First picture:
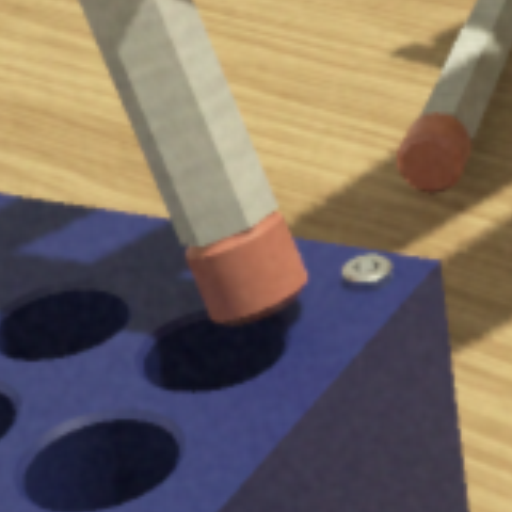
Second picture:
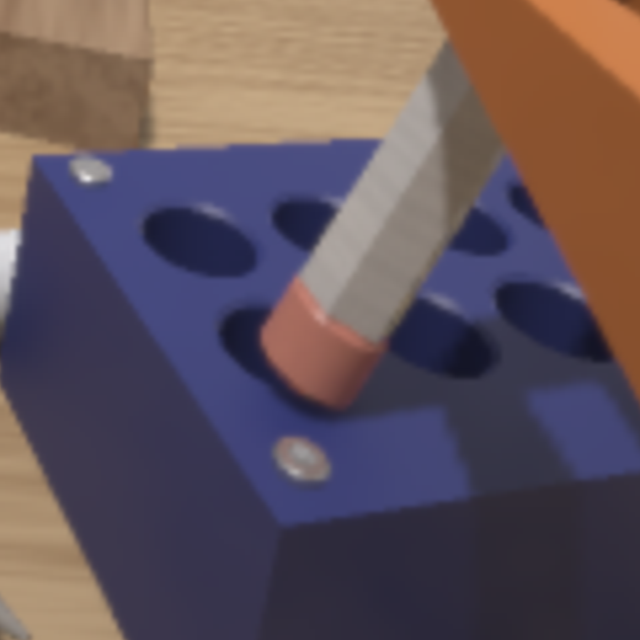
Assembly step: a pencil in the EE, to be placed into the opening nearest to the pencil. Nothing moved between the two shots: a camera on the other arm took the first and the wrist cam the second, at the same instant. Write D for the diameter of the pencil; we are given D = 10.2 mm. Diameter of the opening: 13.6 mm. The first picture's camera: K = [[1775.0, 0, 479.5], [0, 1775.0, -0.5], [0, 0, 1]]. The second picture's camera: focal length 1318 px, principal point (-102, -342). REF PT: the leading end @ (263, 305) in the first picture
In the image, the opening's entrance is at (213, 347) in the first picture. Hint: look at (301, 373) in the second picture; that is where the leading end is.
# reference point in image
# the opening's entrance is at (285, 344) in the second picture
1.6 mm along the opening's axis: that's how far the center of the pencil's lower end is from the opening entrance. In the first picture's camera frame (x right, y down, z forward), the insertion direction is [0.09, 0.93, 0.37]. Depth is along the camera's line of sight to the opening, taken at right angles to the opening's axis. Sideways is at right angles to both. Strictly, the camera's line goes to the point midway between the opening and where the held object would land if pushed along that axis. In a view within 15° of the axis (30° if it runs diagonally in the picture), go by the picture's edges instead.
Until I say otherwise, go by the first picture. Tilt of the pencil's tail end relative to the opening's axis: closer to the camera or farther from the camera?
farther

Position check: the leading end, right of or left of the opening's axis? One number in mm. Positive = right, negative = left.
5

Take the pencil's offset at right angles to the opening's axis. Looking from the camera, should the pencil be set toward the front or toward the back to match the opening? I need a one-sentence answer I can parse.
It should be set toward the front.

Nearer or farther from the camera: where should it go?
nearer

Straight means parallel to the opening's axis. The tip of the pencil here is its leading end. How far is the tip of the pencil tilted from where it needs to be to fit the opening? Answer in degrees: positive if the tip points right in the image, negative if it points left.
+13°

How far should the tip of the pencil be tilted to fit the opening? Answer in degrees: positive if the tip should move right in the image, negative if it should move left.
-13°

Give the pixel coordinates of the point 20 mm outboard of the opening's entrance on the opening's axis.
(180, 162)

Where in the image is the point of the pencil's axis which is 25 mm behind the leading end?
(165, 72)

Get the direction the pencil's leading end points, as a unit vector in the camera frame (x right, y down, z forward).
[0.36, 0.92, 0.14]

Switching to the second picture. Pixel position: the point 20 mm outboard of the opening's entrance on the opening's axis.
(320, 173)

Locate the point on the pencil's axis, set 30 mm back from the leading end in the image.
(455, 128)

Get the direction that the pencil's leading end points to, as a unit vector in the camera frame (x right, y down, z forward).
[-0.46, 0.88, 0.14]

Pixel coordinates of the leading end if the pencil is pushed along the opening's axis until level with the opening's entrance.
(298, 386)

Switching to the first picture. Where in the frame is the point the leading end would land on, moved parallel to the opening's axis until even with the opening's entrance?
(265, 319)

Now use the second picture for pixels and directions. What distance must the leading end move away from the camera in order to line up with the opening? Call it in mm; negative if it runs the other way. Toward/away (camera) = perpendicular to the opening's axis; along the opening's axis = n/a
6
